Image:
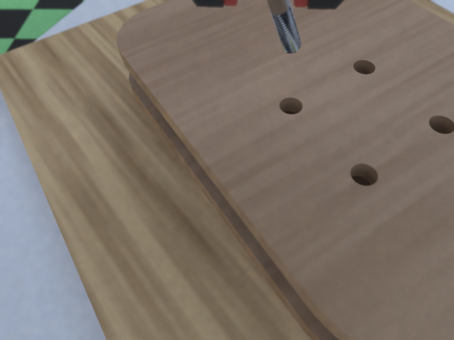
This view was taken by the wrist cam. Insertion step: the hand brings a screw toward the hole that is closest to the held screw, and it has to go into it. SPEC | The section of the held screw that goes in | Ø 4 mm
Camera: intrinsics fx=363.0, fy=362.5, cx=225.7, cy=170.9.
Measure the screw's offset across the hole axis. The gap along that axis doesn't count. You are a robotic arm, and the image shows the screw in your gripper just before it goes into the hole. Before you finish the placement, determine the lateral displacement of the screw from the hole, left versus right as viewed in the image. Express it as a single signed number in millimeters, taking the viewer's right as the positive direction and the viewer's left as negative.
-1.6 mm
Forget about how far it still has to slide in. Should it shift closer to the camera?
Yes
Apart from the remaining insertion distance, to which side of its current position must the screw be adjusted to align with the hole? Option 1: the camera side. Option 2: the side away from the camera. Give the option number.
1
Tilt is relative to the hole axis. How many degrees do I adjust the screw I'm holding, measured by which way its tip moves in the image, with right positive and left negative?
-16.7°
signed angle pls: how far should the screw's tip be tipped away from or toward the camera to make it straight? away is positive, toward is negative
-14.1°
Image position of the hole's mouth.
(290, 105)
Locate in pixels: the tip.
(292, 46)
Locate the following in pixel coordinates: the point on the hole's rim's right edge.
(302, 107)
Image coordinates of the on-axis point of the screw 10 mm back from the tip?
(281, 11)
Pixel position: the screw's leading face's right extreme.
(301, 45)
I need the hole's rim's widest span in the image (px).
23 px
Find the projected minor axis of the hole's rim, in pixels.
17 px
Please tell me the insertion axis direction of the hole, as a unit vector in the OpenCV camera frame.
[0.04, 0.56, 0.83]
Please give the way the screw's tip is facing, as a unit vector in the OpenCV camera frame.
[0.36, 0.37, 0.85]
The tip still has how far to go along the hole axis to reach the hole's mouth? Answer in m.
0.0122 m
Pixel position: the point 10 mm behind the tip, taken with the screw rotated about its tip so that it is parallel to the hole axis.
(298, 1)
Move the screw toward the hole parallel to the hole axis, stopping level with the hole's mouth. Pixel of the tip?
(286, 89)
